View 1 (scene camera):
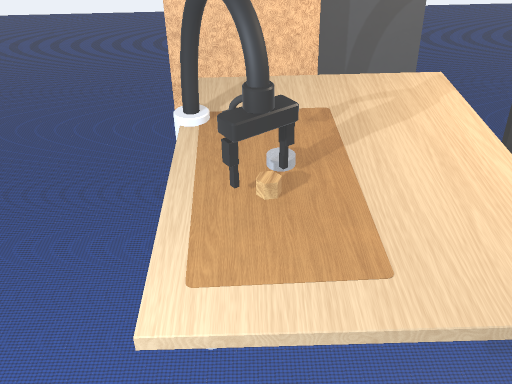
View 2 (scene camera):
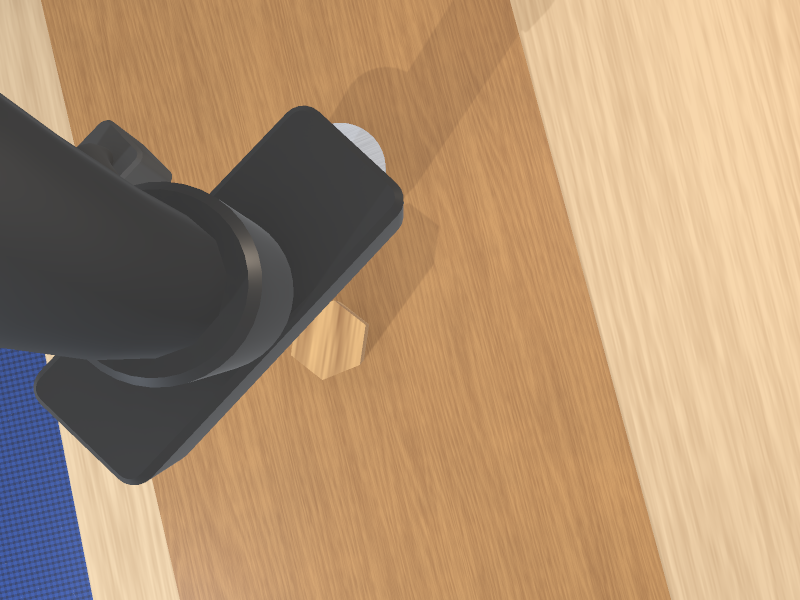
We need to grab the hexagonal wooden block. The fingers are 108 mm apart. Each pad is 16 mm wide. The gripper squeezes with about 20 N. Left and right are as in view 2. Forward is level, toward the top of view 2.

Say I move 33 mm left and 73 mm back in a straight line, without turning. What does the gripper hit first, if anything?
The hexagonal wooden block
